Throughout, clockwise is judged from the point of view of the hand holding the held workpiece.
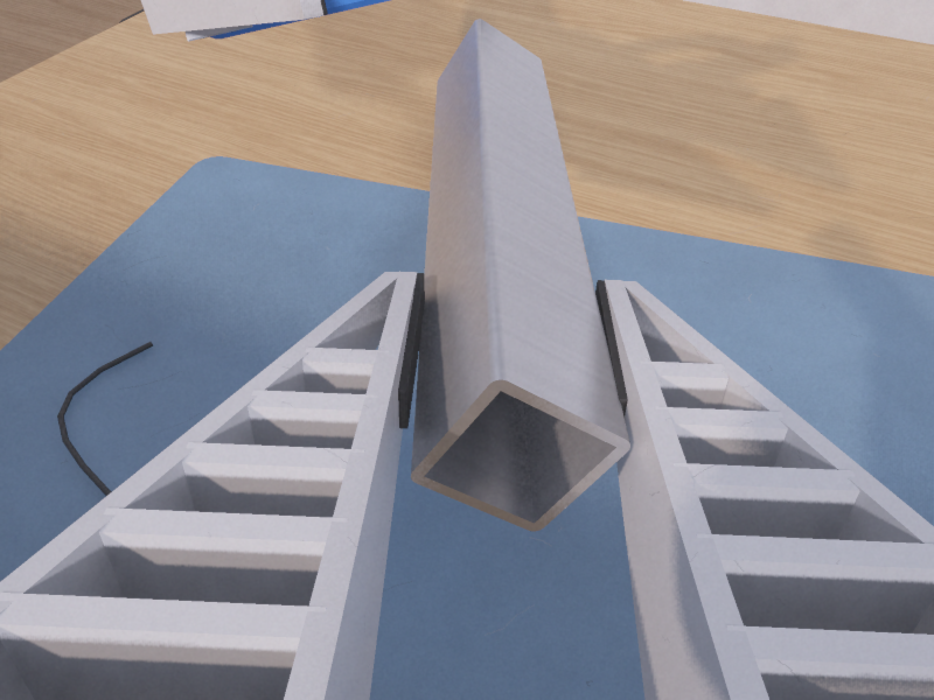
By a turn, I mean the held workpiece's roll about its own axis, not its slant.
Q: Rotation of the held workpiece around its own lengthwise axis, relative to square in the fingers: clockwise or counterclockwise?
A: clockwise
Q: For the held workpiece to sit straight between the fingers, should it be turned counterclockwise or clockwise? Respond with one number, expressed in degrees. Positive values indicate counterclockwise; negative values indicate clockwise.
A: +31.5
